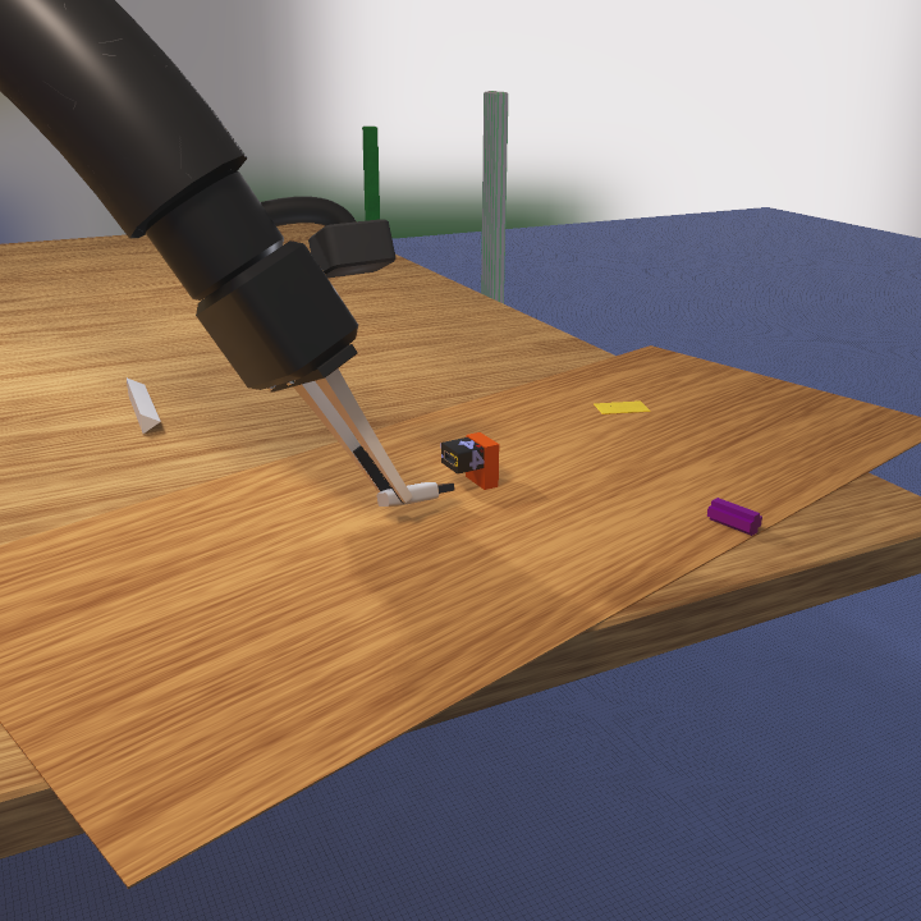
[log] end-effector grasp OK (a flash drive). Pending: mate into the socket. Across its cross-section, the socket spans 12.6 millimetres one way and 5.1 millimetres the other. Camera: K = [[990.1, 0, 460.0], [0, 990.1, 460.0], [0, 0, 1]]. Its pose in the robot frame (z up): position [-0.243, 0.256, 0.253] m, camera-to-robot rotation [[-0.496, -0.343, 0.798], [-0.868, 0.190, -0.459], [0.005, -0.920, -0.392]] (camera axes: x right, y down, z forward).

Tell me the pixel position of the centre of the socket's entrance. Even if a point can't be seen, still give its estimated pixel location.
[449, 458]
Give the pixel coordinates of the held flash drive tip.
[449, 486]
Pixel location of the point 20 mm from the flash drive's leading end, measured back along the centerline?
[420, 492]
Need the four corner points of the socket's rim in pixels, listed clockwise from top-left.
[444, 450], [454, 457], [454, 465], [444, 458]
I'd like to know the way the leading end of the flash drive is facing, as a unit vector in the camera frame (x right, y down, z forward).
[0.83, -0.15, 0.55]
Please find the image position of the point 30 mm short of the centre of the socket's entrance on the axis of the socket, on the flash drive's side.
[404, 467]
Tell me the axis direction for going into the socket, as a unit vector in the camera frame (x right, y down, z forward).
[0.87, -0.19, 0.46]
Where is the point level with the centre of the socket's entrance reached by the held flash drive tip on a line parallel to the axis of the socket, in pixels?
[465, 483]
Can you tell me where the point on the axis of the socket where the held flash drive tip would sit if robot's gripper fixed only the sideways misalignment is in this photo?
[433, 461]
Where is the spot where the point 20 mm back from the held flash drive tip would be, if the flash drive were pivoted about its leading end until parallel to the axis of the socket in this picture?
[418, 493]
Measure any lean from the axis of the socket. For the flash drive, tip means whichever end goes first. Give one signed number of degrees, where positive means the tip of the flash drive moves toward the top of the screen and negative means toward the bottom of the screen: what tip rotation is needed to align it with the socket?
2
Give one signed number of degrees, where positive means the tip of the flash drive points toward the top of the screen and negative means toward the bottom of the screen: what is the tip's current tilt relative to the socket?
-2
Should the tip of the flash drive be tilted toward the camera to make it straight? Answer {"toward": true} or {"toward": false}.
{"toward": true}
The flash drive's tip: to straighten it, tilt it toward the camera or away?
Toward, by 6°.
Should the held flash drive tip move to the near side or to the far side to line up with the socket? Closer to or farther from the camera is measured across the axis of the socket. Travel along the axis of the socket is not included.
far side
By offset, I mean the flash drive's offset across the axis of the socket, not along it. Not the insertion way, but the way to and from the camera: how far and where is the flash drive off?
13.3 mm too close to the camera
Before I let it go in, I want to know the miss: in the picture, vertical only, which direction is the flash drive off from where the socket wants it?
Down
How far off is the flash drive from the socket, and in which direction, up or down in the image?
16.6 mm down
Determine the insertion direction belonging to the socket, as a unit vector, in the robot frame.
[0.00, -1.00, 0.00]
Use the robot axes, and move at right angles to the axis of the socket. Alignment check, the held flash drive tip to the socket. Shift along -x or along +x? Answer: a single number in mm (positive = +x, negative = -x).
+19.3
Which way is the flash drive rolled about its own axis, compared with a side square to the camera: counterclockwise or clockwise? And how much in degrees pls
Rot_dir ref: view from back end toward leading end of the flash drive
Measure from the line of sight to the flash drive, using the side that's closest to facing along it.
Hard to tell from this view: probably between 27° clockwise and 2° counterclockwise. A closer look or another angle would help.
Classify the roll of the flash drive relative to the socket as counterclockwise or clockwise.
counterclockwise
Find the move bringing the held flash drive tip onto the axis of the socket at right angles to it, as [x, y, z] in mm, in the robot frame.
[19.3, 0.0, 8.8]
